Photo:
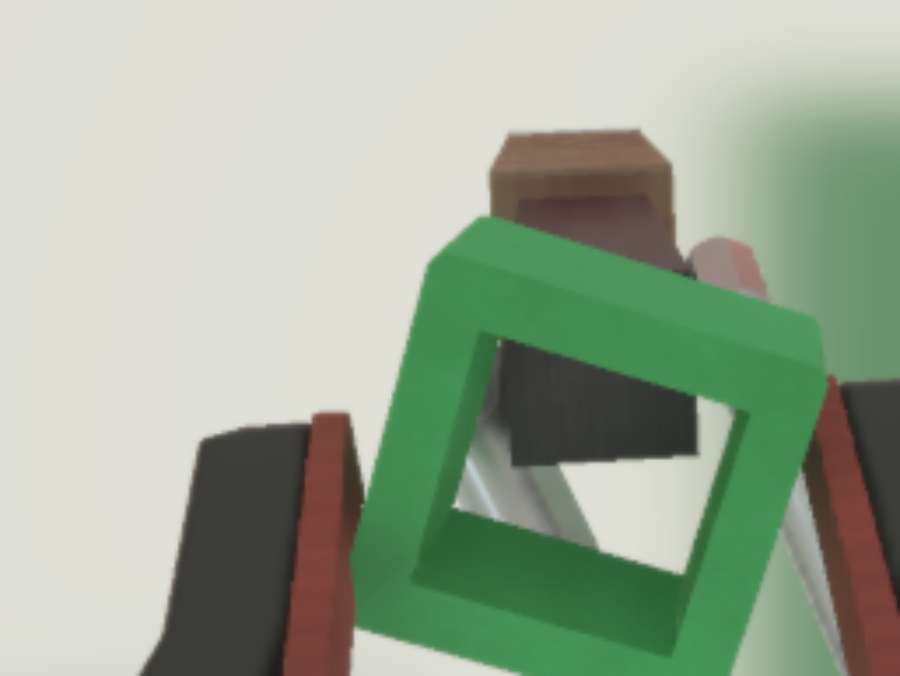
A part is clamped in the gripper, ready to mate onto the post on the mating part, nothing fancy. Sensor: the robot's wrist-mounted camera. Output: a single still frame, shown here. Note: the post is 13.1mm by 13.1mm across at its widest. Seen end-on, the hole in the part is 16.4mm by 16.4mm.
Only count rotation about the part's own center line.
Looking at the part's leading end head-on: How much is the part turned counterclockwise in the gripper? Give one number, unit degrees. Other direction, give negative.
+20
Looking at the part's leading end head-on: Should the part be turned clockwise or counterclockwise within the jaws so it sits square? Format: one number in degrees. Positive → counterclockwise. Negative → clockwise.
-20
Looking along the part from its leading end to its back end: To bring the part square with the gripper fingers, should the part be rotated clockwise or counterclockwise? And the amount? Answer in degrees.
Clockwise, 20°
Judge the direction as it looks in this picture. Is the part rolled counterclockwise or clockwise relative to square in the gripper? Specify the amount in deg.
Clockwise, 20°
